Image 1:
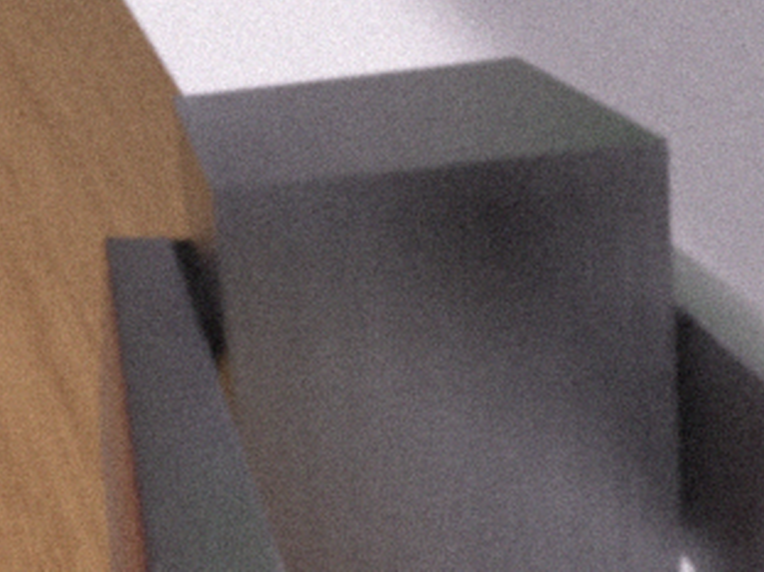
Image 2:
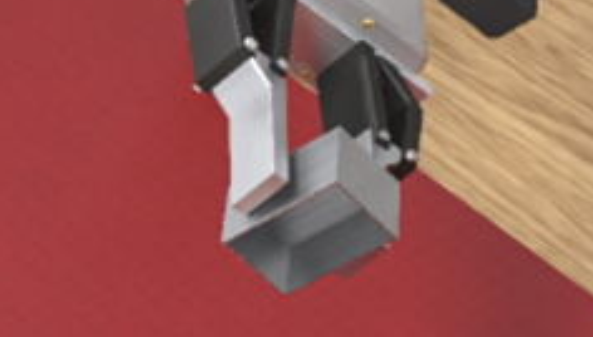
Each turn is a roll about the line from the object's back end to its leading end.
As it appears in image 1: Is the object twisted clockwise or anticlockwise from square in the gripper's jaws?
Anticlockwise

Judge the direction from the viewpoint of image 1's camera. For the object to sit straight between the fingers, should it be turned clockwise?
Yes

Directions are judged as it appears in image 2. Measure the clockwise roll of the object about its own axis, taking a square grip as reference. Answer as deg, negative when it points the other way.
8

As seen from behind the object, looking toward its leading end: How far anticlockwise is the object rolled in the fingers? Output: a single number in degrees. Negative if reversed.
8

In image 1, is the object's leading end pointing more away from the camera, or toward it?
Away
